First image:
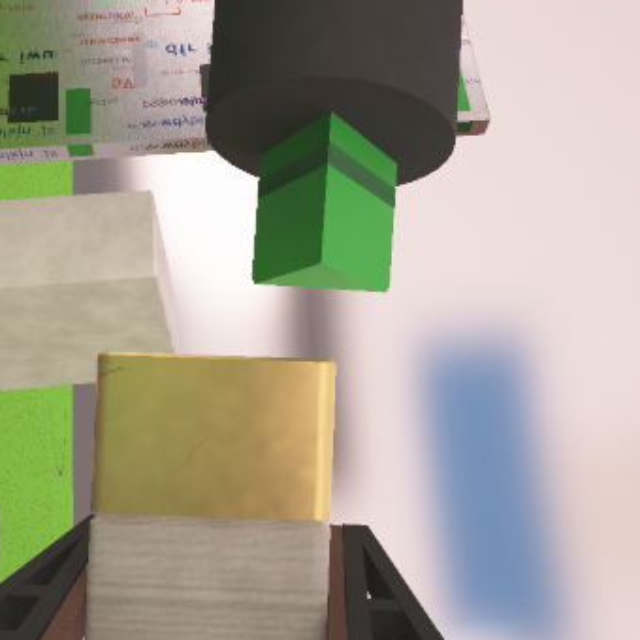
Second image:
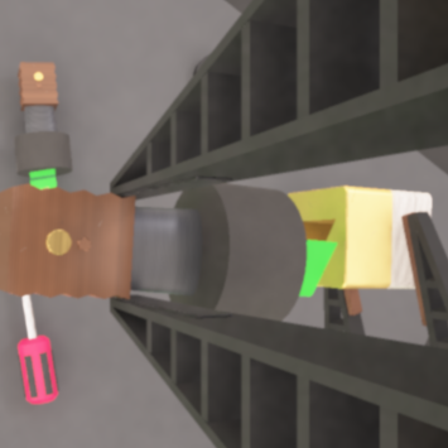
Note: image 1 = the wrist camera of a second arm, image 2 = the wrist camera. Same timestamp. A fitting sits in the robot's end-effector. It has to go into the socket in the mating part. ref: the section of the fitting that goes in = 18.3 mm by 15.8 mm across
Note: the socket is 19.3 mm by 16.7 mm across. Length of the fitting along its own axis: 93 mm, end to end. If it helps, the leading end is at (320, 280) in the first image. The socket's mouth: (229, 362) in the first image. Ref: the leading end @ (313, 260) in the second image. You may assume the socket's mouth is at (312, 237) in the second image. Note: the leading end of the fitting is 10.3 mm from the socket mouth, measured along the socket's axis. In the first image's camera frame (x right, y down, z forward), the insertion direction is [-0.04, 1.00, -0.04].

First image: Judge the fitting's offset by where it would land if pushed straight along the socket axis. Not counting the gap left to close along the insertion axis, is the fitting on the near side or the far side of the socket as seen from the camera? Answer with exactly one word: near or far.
near
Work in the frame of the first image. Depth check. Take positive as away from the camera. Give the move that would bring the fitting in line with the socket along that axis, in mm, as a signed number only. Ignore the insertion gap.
+7.9
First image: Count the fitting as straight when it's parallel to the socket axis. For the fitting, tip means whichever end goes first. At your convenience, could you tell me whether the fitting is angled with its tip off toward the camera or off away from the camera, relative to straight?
Toward
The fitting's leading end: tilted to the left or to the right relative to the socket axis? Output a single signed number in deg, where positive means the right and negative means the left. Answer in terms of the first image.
-2
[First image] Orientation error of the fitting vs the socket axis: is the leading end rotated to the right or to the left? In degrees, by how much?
2° left
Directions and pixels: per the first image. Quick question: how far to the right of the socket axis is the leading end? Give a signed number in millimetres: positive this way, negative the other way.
11.4
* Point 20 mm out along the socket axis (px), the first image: (235, 214)
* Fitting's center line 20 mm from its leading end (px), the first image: (330, 125)
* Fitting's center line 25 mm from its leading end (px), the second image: (244, 255)
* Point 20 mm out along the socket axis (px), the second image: (261, 235)
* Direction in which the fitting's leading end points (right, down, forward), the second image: [0.91, 0.06, 0.40]
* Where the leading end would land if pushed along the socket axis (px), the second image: (340, 261)
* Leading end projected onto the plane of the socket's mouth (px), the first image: (317, 362)
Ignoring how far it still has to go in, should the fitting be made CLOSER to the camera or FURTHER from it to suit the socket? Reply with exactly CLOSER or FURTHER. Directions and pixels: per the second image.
FURTHER
